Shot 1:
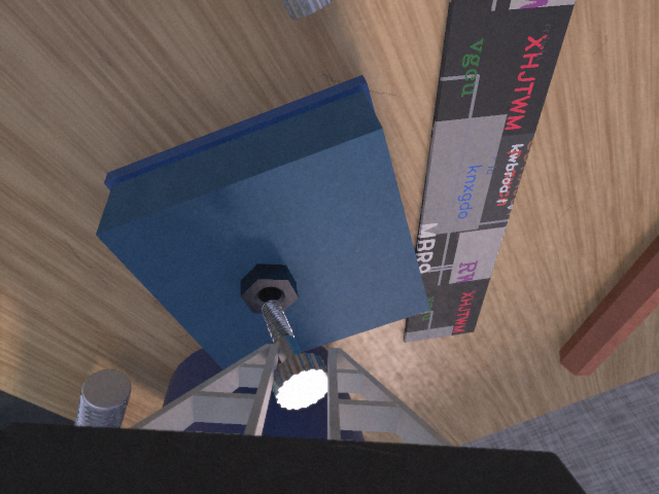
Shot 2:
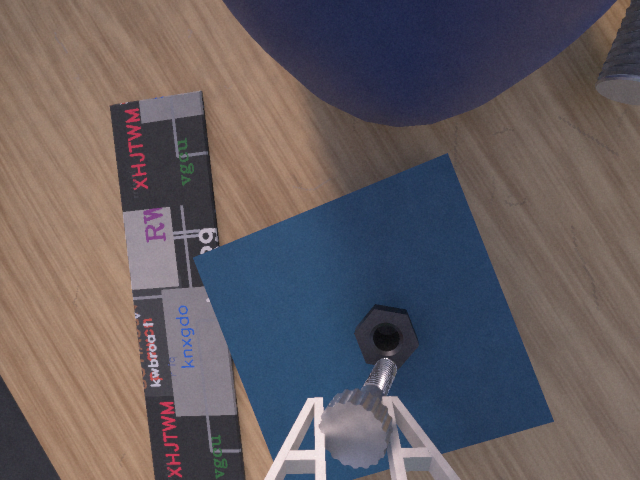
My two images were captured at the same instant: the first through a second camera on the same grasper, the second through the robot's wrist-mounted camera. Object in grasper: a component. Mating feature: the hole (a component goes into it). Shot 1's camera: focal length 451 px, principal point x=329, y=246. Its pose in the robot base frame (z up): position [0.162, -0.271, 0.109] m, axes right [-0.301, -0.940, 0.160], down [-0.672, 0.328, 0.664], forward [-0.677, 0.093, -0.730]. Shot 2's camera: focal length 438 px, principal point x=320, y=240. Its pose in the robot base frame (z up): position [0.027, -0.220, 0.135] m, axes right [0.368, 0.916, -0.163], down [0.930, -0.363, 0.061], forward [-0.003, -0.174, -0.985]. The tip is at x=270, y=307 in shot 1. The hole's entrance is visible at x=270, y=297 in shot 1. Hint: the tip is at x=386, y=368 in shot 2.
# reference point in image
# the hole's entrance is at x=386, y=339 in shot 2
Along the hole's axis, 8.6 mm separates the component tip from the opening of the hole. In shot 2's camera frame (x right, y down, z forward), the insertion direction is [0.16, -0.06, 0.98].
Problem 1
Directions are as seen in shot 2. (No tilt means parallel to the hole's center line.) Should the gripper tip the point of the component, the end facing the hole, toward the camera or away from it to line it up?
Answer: Away from it

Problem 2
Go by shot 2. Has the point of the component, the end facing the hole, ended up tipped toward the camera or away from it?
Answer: Toward the camera

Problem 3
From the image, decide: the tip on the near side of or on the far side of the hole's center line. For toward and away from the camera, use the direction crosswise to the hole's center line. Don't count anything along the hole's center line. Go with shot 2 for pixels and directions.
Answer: Far side

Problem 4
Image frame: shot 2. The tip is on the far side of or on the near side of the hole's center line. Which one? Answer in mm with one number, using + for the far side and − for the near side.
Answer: 5.2

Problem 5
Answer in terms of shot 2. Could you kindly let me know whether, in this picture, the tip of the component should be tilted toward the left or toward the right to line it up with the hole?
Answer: The tip should be tilted toward the left.

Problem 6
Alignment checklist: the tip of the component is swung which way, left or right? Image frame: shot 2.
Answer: right
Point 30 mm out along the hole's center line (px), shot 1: x=277, y=379
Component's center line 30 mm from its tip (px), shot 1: x=303, y=386
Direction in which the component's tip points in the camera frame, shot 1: [-0.37, -0.55, 0.75]
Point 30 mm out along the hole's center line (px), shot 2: x=384, y=378
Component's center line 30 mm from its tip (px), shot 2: x=353, y=432
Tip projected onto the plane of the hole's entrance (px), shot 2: x=387, y=357
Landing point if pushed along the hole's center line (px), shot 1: x=268, y=286

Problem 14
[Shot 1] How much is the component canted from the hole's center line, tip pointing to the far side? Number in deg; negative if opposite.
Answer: 6
